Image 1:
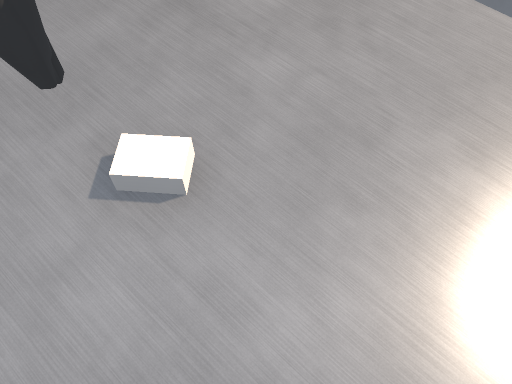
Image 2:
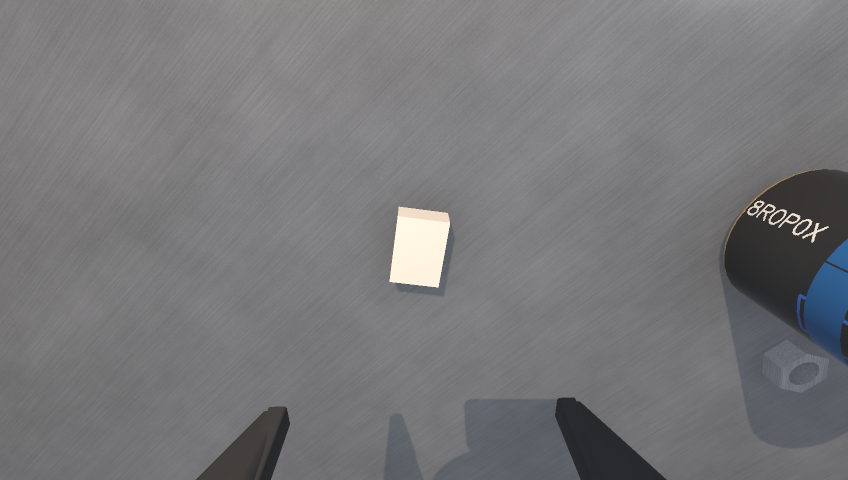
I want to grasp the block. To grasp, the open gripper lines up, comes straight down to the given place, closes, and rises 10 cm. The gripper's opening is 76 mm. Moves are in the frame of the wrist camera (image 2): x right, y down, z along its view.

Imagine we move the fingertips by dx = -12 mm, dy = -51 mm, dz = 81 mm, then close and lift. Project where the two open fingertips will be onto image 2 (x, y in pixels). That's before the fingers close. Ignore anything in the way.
(319, 237) and (475, 233)

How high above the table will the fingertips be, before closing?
10 mm

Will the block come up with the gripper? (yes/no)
yes

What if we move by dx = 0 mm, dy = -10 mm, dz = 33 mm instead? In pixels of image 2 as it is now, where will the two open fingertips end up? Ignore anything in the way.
(319, 348) and (525, 342)

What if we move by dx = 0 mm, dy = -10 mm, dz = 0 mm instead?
(289, 380) and (555, 372)

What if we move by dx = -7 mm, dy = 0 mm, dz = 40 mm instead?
(306, 369) and (504, 363)

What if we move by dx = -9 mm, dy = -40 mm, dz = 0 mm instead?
(258, 274) and (524, 267)

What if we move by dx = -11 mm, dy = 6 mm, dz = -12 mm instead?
(231, 460) and (528, 450)

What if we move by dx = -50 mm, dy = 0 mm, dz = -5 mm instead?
(99, 422) and (379, 414)
